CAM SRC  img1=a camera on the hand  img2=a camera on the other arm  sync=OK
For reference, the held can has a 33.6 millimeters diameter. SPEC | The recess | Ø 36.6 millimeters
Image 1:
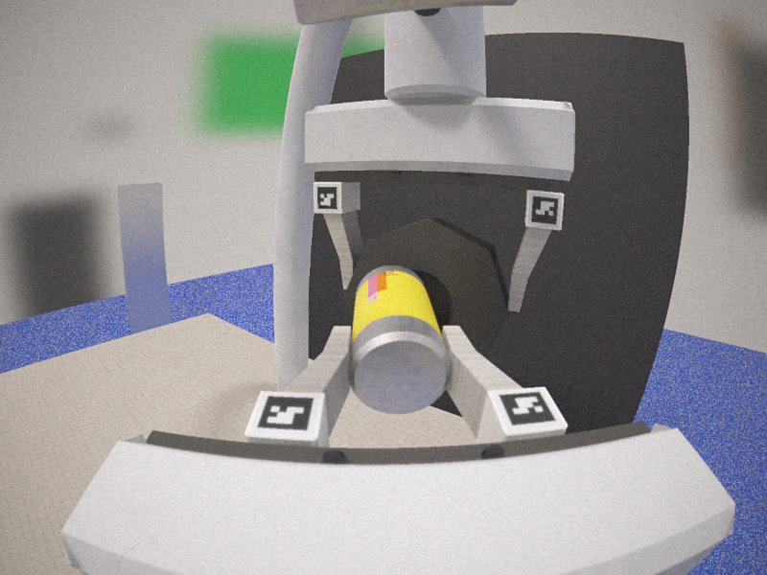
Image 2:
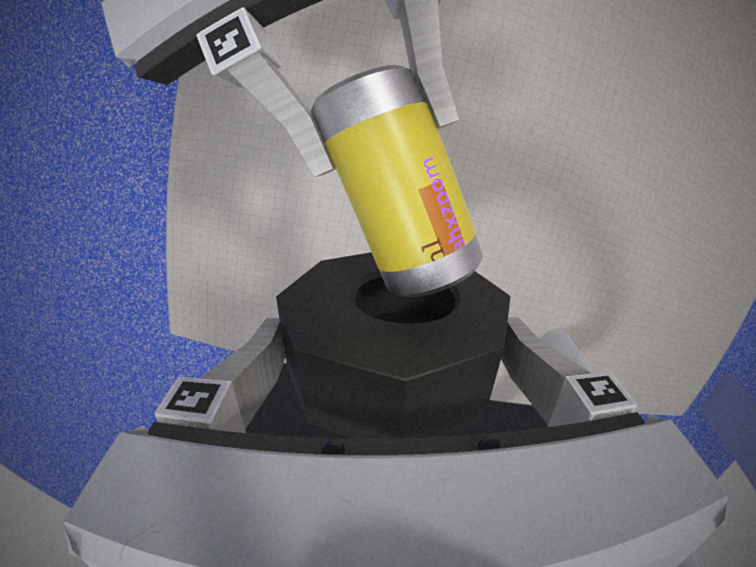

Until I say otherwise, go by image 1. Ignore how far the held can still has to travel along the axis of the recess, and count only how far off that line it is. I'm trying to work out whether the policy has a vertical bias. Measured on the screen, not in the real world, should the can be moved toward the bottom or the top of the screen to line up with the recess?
Bottom
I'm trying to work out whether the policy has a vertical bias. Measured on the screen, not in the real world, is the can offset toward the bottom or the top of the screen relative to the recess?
Top
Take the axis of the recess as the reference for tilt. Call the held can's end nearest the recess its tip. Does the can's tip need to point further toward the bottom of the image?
Yes
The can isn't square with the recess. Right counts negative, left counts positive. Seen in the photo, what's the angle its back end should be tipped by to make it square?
22°
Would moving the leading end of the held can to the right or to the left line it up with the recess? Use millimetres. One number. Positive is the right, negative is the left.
8.8
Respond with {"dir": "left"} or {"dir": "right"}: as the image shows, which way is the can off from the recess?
{"dir": "left"}
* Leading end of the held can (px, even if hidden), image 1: [391, 297]
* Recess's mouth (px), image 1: [414, 309]
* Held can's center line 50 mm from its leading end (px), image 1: [397, 353]
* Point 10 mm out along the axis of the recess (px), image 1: [408, 314]
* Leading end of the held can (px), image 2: [436, 275]
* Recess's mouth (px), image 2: [405, 292]
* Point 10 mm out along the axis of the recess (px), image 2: [406, 267]
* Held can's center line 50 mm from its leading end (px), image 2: [379, 131]
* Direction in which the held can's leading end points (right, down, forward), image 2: [0.38, 0.88, 0.29]
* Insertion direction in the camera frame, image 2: [0.00, 0.88, 0.48]
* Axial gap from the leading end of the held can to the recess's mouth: 10.8 mm
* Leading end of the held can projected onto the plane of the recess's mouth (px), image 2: [433, 303]
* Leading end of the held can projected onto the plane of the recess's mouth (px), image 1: [398, 292]
